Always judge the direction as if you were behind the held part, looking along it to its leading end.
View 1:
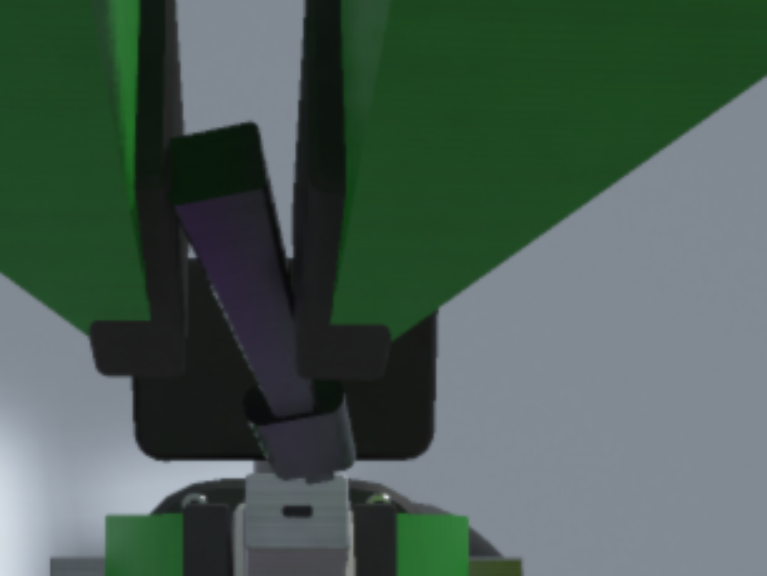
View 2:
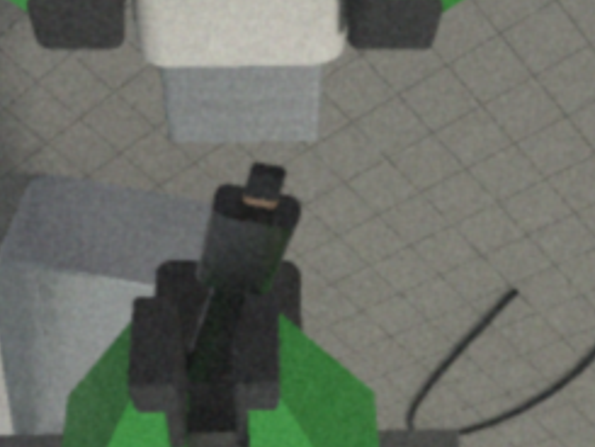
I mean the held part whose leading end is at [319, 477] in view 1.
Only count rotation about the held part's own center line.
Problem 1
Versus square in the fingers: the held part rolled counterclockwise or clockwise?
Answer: Counterclockwise
